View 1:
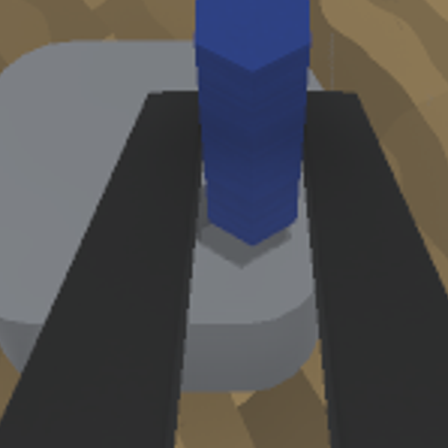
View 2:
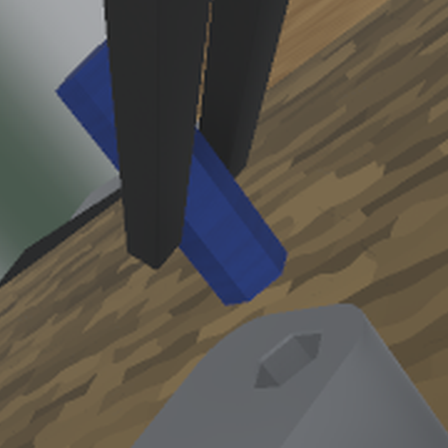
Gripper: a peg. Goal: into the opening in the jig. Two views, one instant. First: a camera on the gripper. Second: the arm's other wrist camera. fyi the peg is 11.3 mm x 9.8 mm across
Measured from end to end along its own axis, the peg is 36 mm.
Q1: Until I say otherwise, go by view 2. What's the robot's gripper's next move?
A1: Move the peg 0.35 cm to the left and 0.29 cm further from the camera. Then slide it straight in.
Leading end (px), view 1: (252, 196)
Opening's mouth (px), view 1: (241, 211)
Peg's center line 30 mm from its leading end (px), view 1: (252, 54)
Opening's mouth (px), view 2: (286, 358)
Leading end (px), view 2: (256, 279)
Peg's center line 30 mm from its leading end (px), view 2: (121, 102)
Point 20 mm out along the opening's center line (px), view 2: (208, 260)
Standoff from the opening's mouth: 1.42 cm
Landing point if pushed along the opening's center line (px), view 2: (310, 350)
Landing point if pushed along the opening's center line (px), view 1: (252, 246)

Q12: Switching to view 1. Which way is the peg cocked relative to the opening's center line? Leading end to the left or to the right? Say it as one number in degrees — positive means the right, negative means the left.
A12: 0
